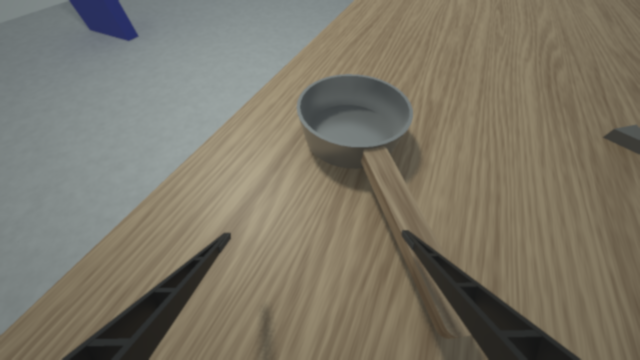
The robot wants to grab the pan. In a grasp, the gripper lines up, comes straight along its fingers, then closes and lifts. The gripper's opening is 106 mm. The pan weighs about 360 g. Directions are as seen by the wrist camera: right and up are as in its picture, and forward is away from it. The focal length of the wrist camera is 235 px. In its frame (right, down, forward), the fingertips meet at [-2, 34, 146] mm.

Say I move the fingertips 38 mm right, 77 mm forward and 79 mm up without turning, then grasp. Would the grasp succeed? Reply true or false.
false
